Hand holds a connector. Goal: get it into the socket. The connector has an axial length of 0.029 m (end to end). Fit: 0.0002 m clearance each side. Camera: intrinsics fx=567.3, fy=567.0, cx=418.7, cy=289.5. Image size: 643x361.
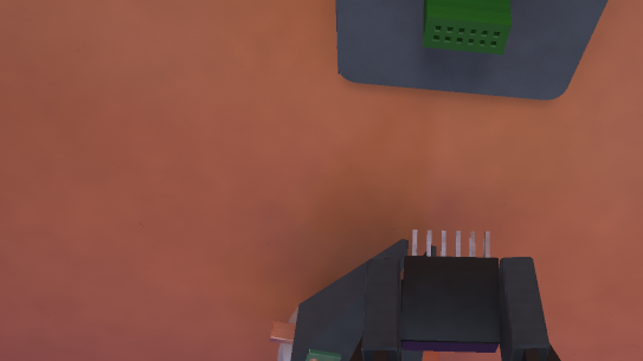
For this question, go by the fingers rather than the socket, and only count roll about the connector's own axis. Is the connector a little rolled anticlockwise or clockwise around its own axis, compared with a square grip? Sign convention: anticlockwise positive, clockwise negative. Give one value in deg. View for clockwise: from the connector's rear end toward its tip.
0

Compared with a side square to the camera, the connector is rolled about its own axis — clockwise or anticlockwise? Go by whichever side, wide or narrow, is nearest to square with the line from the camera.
Clockwise

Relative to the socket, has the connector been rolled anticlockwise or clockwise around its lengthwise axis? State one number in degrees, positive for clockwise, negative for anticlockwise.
-6

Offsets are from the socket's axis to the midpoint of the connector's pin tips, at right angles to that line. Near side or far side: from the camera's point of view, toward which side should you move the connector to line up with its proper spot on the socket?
Far side

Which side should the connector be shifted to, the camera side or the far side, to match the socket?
The far side, 1.8 mm.

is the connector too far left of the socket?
yes

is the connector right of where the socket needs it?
no

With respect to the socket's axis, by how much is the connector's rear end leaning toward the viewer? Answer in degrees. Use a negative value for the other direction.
-3

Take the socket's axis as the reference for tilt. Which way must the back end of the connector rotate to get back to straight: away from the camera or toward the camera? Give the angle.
Toward the camera, 3°

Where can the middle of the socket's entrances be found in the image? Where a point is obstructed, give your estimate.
(466, 36)

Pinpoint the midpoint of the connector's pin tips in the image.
(450, 235)

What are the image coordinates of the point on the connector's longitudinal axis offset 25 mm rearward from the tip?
(449, 332)

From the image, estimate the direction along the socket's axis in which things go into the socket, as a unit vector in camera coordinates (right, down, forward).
[0.02, -0.91, 0.42]

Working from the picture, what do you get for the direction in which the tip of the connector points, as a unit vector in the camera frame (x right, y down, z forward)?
[0.03, -0.93, 0.37]

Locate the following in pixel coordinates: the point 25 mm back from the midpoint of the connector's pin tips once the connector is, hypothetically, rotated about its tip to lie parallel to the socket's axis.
(451, 330)

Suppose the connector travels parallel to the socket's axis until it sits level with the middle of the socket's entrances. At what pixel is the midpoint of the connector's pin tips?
(449, 32)

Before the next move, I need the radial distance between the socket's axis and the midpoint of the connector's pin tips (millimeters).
5.1 mm
